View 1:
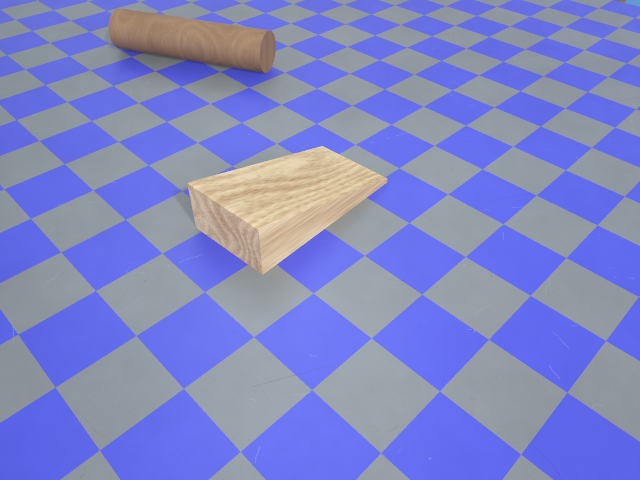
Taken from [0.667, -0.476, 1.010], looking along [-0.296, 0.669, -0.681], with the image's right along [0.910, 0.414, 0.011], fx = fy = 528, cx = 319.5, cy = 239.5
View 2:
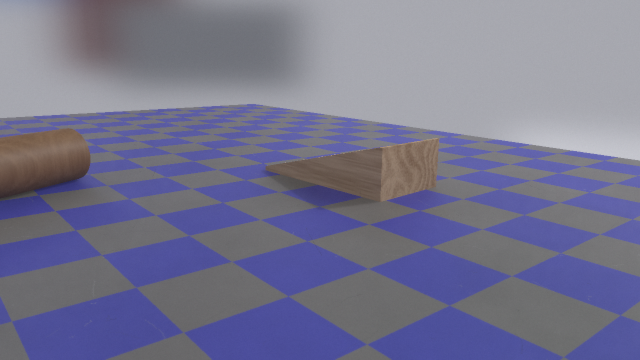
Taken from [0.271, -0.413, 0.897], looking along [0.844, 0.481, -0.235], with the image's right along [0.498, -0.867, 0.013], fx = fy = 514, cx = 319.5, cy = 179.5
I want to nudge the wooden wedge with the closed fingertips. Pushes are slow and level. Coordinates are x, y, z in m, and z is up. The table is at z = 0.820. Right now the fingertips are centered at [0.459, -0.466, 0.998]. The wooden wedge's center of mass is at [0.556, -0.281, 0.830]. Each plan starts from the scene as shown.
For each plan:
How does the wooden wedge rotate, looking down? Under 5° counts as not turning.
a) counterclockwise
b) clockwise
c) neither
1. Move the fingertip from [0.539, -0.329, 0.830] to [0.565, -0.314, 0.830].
a
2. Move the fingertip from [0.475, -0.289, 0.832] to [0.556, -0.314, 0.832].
a
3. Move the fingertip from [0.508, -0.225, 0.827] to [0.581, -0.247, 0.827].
b
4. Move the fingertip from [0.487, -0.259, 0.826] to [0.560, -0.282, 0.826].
c
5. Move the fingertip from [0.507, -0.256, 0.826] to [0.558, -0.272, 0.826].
b
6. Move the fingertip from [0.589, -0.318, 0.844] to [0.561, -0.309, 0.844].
b
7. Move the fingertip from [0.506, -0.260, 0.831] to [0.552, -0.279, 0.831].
c
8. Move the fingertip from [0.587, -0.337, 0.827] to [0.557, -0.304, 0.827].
b
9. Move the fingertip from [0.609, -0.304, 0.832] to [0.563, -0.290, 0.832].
b
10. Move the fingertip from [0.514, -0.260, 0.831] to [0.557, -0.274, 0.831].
b
